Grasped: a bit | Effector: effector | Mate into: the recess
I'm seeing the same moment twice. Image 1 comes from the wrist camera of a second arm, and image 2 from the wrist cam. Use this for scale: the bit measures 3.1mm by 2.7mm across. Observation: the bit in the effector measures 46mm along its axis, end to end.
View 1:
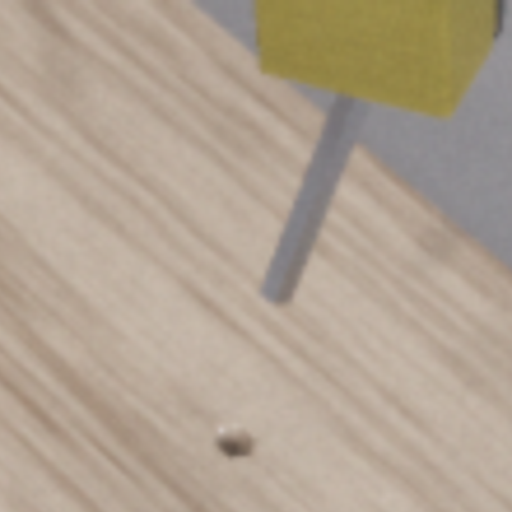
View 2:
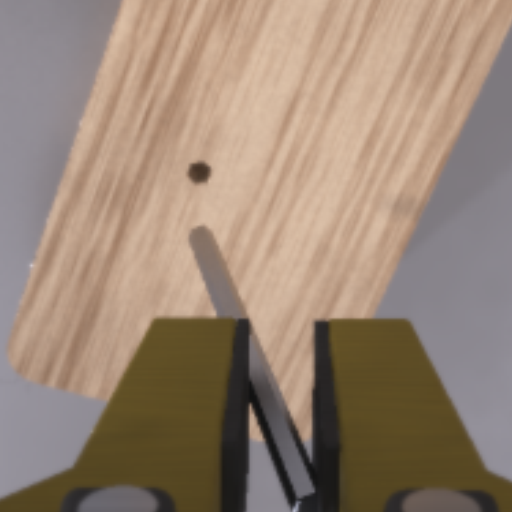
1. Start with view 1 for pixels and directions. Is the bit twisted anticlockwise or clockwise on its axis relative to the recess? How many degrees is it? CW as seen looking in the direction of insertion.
Unclear from this view: probably between 8° clockwise and 23° anticlockwise. I'd look again from closer, or from another side.
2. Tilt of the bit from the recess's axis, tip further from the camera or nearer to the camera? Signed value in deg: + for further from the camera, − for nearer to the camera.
-11
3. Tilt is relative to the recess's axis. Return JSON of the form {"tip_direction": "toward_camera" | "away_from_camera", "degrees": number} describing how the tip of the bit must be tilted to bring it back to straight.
{"tip_direction": "away_from_camera", "degrees": 11}
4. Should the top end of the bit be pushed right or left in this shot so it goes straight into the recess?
Left.
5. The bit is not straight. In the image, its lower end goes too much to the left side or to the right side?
left
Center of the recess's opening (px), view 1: (235, 440)
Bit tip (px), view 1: (275, 294)
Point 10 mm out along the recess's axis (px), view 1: (257, 364)
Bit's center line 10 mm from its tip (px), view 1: (314, 195)
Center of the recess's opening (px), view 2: (199, 173)
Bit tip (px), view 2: (199, 234)
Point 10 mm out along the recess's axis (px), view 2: (199, 205)
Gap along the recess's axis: 18.5 mm
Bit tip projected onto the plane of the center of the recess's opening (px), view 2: (200, 172)
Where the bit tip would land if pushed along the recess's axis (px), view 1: (234, 439)
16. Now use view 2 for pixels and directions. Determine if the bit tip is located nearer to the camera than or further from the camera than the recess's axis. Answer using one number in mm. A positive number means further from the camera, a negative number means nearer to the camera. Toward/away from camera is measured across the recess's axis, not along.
-0.2
